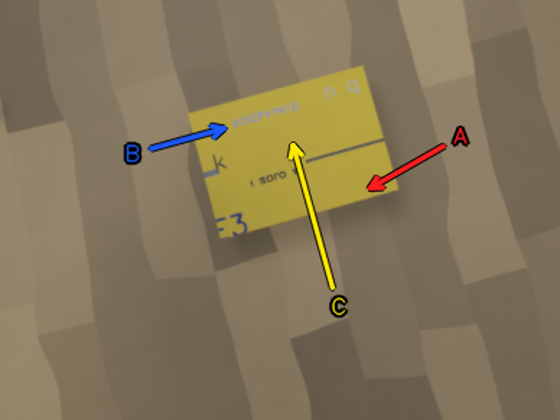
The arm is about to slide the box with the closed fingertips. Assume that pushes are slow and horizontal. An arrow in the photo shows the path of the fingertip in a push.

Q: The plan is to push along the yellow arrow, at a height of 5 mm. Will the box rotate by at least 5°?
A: No.
